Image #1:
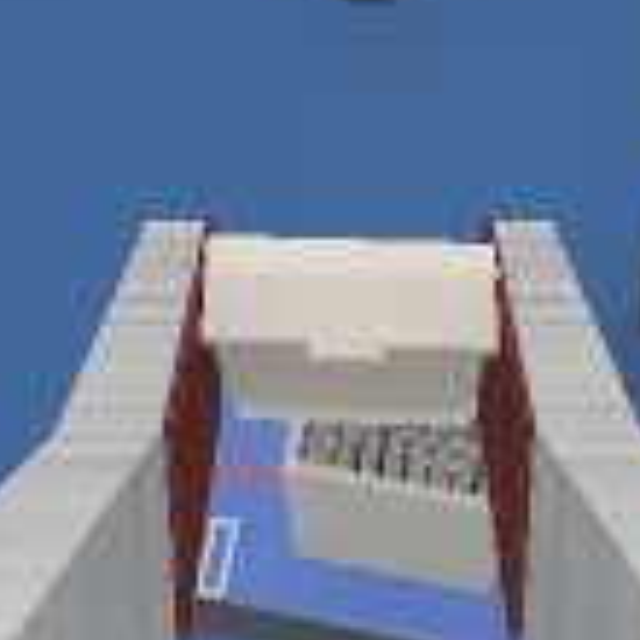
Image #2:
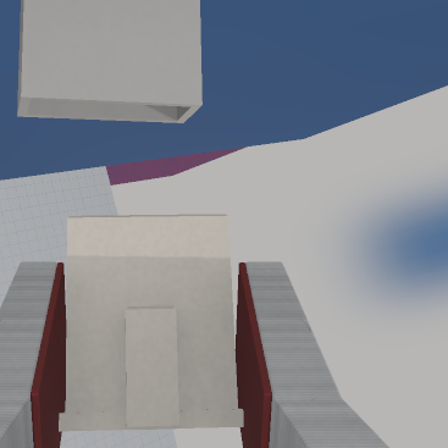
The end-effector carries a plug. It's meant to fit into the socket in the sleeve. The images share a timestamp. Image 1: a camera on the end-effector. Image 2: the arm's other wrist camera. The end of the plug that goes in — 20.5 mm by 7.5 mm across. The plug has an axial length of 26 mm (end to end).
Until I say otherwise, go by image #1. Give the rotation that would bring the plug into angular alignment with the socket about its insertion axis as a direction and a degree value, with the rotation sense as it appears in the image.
clockwise 8.9 deg
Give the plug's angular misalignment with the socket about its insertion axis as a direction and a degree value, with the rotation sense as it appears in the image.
anticlockwise 8.9 deg
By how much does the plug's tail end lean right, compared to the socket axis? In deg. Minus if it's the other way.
-0.6
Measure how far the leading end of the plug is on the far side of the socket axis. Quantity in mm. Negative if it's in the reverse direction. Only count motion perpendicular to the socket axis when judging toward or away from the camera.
0
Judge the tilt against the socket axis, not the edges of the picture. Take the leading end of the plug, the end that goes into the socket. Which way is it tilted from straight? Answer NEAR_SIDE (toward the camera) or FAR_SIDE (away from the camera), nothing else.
FAR_SIDE
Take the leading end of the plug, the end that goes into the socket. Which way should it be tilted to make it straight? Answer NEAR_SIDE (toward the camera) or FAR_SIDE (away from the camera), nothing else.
NEAR_SIDE
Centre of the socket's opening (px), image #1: (407, 439)
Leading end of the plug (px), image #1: (355, 382)
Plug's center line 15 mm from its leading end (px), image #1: (351, 333)
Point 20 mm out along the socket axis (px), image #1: (414, 369)
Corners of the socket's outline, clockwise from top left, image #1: (313, 380), (517, 420), (507, 502), (296, 459)
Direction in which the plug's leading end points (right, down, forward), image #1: [0.02, 0.52, 0.85]
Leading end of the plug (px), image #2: (147, 220)
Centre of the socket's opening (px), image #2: (107, 110)
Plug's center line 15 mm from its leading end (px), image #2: (149, 337)
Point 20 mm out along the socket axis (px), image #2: (106, 261)
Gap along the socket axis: 15 mm
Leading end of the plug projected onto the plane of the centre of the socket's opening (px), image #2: (146, 112)
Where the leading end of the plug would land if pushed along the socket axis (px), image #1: (355, 432)
